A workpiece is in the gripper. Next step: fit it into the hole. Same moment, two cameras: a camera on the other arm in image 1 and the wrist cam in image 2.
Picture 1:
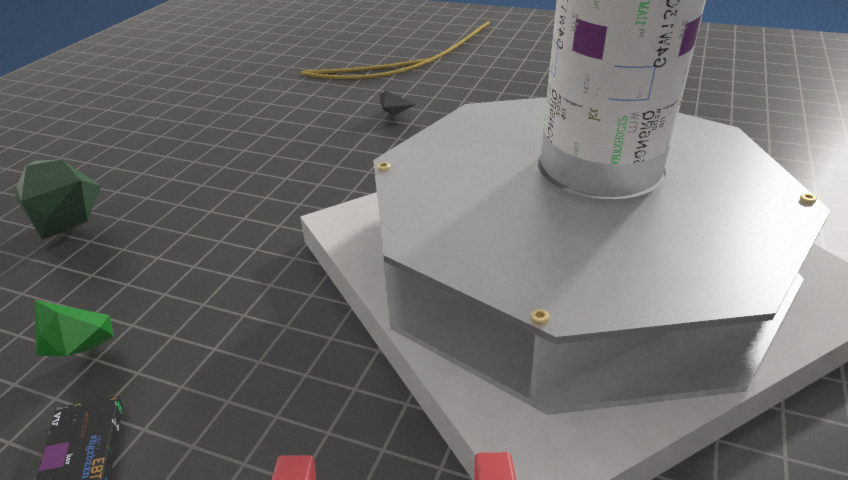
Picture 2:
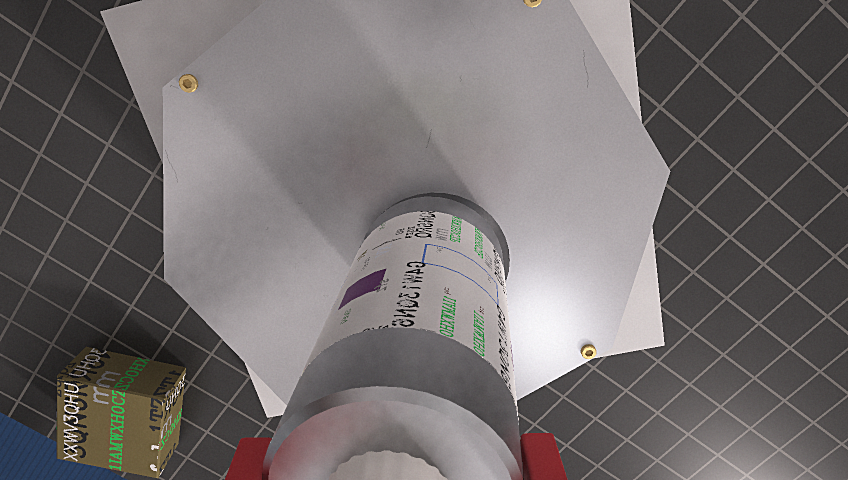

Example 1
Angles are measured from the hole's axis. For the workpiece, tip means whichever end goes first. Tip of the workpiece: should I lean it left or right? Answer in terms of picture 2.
Left.
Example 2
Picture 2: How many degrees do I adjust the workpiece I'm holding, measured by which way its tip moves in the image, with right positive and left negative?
-3.3°
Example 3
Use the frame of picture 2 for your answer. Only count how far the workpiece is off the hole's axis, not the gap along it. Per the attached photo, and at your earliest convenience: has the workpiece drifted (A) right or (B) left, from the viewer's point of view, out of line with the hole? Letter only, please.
B
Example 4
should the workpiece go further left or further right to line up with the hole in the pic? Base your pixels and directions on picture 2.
further right
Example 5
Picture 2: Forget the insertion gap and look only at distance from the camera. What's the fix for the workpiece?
Move it away from the camera.
